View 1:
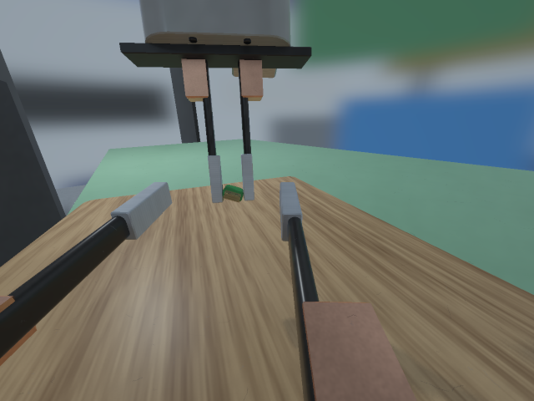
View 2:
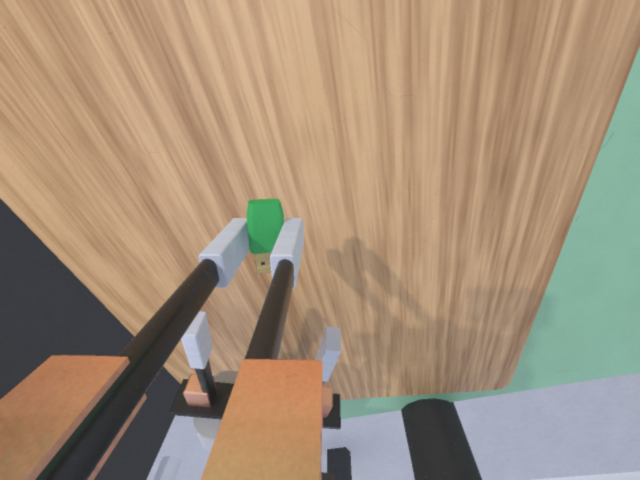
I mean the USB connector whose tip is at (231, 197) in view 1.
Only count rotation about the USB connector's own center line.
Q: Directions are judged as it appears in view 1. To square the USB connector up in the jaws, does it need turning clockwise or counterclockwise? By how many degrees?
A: counterclockwise, 20°
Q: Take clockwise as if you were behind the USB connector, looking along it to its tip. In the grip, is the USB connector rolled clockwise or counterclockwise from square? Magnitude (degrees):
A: counterclockwise, 20°
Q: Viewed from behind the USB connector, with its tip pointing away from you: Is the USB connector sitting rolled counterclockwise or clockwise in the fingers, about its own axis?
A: counterclockwise
